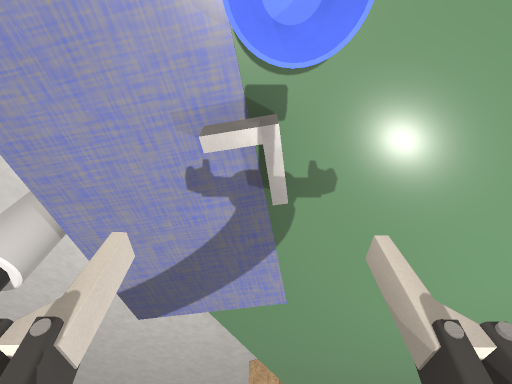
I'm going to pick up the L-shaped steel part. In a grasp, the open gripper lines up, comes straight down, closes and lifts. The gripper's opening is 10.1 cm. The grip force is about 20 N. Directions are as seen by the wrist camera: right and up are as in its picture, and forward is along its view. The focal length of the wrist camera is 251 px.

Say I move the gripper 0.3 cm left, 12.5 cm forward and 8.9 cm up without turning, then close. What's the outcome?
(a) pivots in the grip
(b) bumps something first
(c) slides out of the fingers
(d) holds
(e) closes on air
c

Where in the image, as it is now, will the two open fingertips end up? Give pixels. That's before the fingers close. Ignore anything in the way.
(195, 119) and (304, 121)

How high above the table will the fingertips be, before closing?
1.6 cm

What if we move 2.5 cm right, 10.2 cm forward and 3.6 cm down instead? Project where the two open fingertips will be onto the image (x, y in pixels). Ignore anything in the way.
(223, 262) and (344, 264)

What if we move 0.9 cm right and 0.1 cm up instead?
(152, 243) and (390, 245)

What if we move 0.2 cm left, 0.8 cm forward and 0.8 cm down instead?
(135, 257) and (357, 260)

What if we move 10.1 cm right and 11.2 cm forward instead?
(311, 217) and (426, 219)
